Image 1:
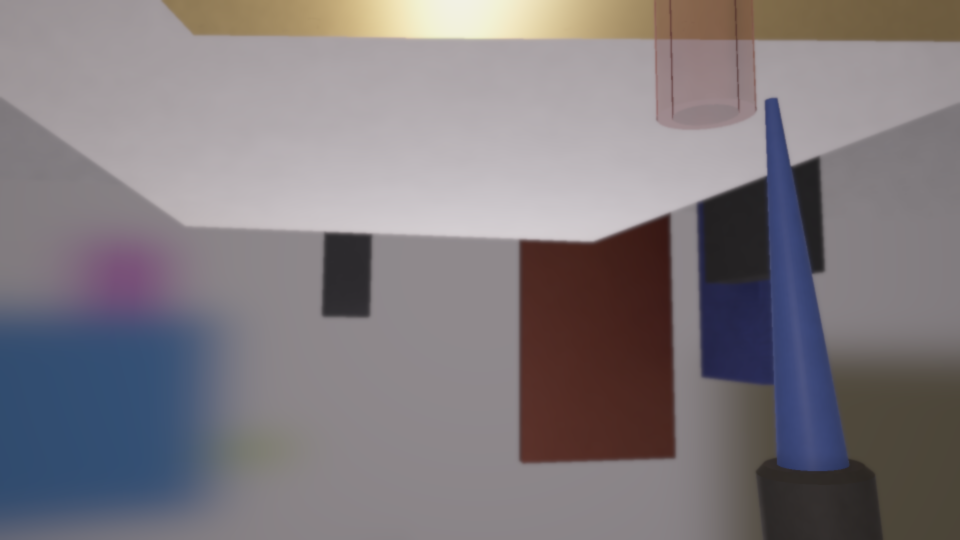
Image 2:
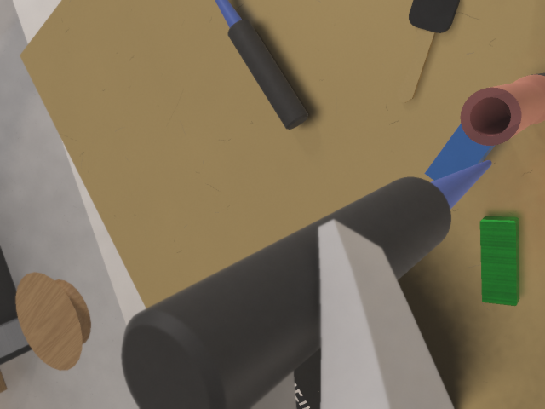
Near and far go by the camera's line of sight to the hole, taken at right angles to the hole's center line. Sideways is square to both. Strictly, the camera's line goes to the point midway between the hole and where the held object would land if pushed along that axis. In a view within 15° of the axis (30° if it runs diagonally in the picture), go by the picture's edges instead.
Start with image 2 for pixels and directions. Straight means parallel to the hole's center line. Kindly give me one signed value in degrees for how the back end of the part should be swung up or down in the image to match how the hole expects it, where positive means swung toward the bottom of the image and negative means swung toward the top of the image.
-2.2°

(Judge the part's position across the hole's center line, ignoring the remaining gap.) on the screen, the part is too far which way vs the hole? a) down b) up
a

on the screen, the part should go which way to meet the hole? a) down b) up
b

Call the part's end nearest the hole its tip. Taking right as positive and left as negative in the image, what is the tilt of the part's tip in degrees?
3.6°
